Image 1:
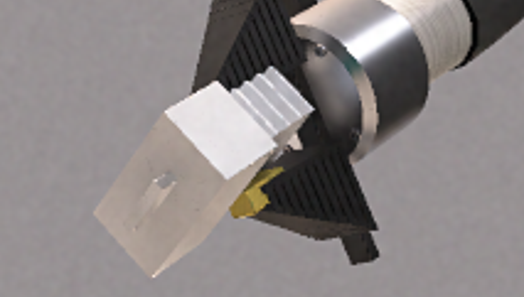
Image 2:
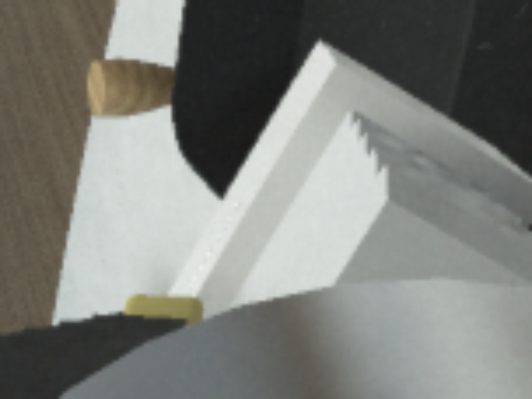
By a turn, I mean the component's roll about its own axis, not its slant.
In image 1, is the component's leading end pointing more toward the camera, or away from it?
toward
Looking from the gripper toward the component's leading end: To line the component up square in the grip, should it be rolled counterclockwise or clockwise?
counterclockwise
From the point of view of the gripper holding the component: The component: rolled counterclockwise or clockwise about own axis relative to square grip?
clockwise
